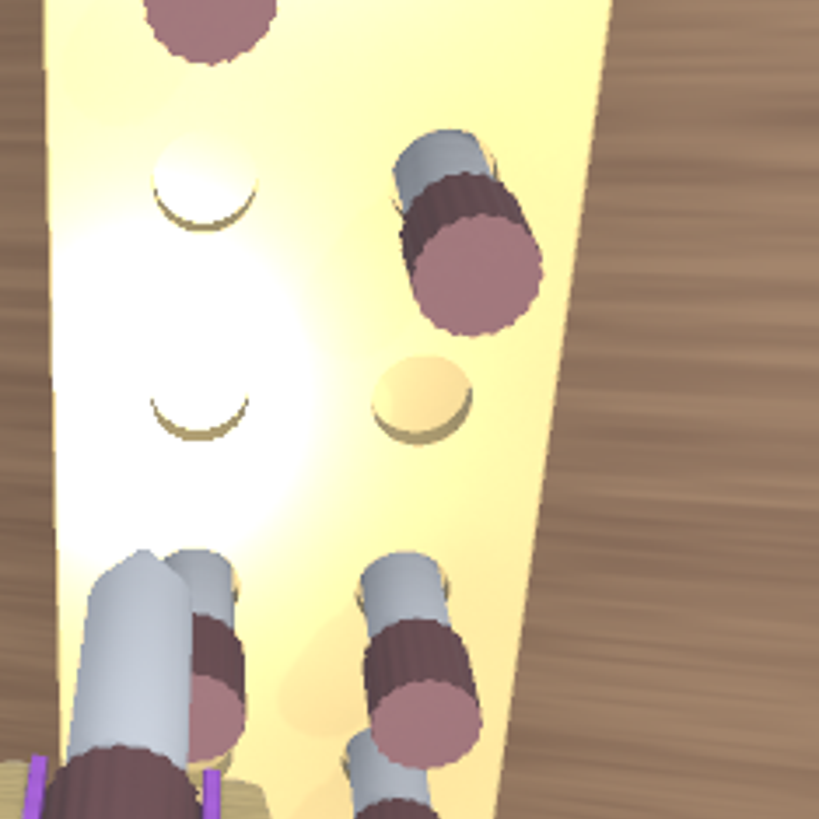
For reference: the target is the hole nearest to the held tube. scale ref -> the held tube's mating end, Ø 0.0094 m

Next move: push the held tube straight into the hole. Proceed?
No. Shift the held tube 0.5 cm right and 0.2 cm to the far side. Then guide it straight in.
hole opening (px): (199, 398)
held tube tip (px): (143, 559)
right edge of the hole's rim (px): (248, 400)
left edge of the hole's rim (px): (150, 396)
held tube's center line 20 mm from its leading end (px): (133, 677)
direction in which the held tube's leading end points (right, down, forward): [0.10, -0.53, 0.84]
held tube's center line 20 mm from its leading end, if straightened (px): (135, 678)
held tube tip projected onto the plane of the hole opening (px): (157, 376)
